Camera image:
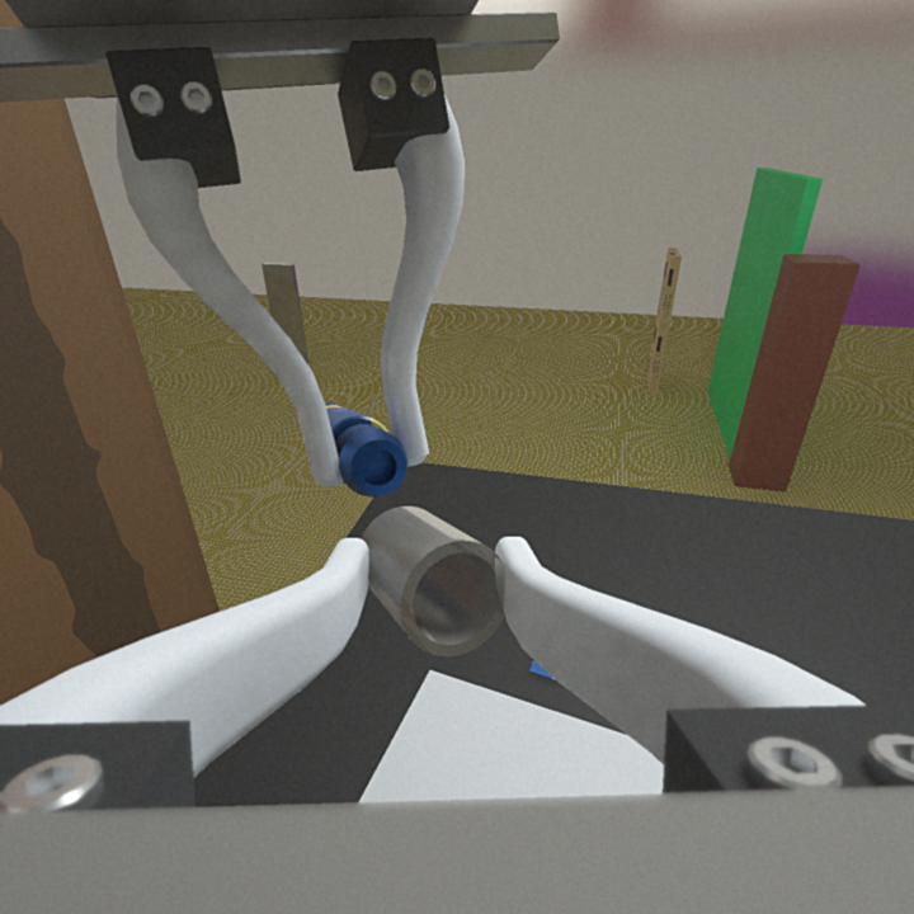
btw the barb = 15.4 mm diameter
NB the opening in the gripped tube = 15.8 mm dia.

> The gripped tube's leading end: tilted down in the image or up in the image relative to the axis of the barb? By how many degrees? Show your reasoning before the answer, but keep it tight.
Leading end at (403, 552)
20 mm back along its center line: (438, 582)
If it were straight, that would be at (427, 583)
The difference has a component of 0.2 px up in the image
At about 5.33 px/mm, that's 0.2 / 5.33 = 0.0 mm
Its tail end leans asin(0.0 / 20) = 0° that way
Answer: 0 degrees

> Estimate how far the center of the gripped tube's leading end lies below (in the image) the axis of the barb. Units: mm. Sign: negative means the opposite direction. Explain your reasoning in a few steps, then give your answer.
Leading end at (403, 552), barb at (379, 467)
Gap along the axis ≈ 3.3 mm
Pushed straight on, it lands at (399, 547)
Its miss has a component of 81.2 px down in the image
Scale that way ≈ 4.54 px/mm
Offset = 81.2 / 4.54 = 17.9 mm
Answer: 17.9

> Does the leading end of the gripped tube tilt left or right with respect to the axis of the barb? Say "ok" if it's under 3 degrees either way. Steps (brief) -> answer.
Leading end at (403, 552)
20 mm back along its center line: (438, 582)
If it were straight, that would be at (427, 583)
The difference has a component of 11.3 px right
At about 5.38 px/mm, that's 11.3 / 5.38 = 2.1 mm
Its tail end leans asin(2.1 / 20) = 6° that way, so its leading end points left
Answer: left

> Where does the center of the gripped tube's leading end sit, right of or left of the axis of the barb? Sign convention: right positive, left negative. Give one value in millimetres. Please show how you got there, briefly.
Leading end at (403, 552), barb at (379, 467)
Gap along the axis ≈ 3.3 mm
Pushed straight on, it lands at (399, 547)
Its miss has a component of 19.4 px right
Scale that way ≈ 4.59 px/mm
Offset = 19.4 / 4.59 = 4.2 mm
Answer: 4.2
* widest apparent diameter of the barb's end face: 57 px
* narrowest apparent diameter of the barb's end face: 55 px
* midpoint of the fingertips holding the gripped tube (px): (432, 563)
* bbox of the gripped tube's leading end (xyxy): [357, 506, 446, 597]
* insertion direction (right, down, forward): [-0.31, -0.13, 0.94]
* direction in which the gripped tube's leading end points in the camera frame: [-0.40, -0.12, 0.91]
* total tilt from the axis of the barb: 6 degrees
